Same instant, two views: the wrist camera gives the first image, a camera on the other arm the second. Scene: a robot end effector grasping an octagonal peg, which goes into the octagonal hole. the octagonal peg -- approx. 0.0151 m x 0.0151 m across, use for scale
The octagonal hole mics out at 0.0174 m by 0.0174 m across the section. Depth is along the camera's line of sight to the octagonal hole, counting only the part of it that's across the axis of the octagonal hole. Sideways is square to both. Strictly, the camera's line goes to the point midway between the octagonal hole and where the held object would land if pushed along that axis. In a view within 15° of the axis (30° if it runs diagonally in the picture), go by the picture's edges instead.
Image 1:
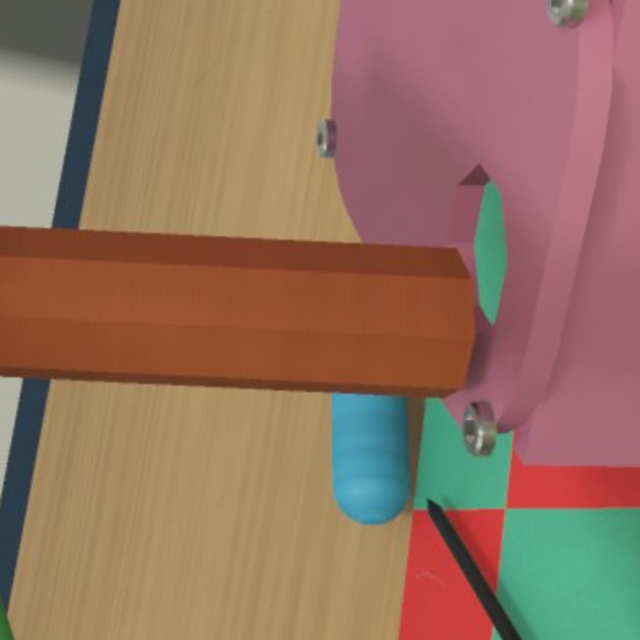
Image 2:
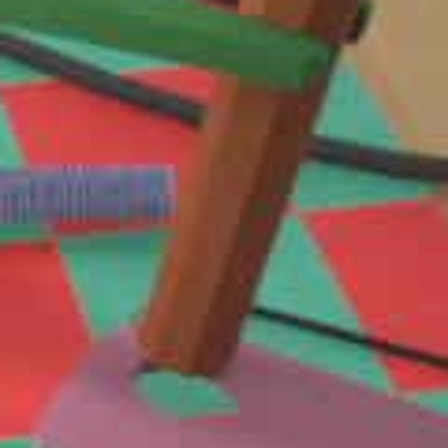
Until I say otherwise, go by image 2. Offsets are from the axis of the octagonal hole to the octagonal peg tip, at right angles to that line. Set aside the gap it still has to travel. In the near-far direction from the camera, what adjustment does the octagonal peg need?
Move it nearer the camera.
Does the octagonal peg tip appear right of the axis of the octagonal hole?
no
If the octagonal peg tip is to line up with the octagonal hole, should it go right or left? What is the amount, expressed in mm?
right, 2 mm
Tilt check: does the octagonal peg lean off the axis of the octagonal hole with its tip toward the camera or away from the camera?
away
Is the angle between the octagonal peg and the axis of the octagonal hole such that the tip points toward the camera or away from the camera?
away
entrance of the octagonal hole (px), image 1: (475,251)
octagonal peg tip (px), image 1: (449,323)
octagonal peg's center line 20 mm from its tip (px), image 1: (262,314)
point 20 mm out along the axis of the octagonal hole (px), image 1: (288,248)
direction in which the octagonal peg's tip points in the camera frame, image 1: [1.00, 0.05, 0.00]
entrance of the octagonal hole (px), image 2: (187,388)
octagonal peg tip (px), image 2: (184,348)
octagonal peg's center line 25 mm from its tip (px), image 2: (225,225)
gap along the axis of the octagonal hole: 3 mm
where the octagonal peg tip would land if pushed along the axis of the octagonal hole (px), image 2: (181,361)
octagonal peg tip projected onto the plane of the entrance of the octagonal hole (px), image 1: (474,324)
